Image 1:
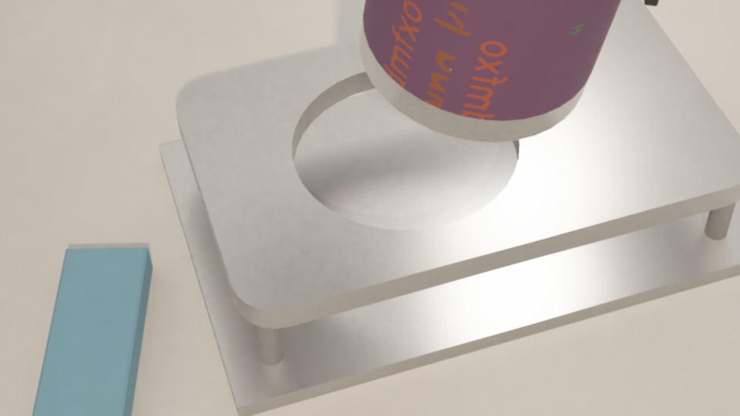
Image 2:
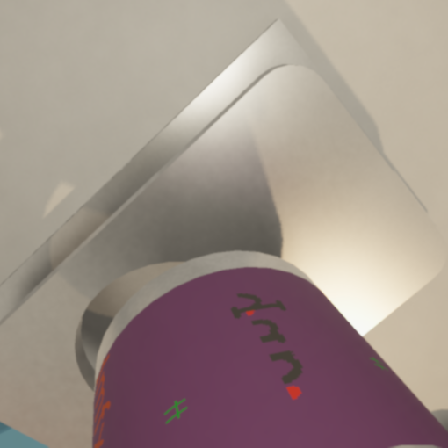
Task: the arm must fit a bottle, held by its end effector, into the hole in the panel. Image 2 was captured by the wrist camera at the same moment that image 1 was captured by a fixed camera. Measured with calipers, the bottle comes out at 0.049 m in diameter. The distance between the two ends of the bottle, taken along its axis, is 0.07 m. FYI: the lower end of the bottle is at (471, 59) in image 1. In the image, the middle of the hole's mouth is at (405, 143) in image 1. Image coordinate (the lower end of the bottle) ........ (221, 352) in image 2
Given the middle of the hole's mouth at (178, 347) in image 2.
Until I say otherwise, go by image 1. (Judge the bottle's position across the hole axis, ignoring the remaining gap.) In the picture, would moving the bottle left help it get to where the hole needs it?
Yes
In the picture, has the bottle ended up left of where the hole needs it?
No
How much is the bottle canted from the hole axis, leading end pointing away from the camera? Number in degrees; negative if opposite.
4
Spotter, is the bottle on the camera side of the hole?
No
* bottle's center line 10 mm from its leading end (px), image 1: (481, 26)
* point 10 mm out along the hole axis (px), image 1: (405, 110)
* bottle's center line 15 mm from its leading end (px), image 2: (241, 405)
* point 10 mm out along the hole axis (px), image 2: (177, 375)
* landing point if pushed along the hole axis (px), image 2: (216, 304)
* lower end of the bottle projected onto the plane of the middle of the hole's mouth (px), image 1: (468, 119)
